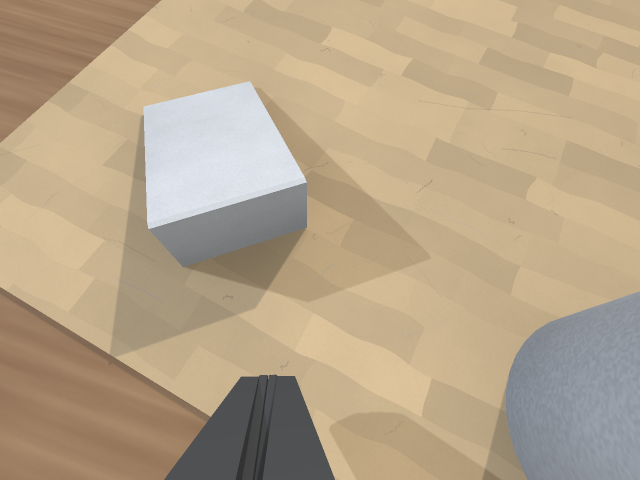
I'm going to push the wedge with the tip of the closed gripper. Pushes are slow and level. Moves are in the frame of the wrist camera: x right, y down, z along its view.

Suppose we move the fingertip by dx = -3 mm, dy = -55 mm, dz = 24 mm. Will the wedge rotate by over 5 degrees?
Yes.
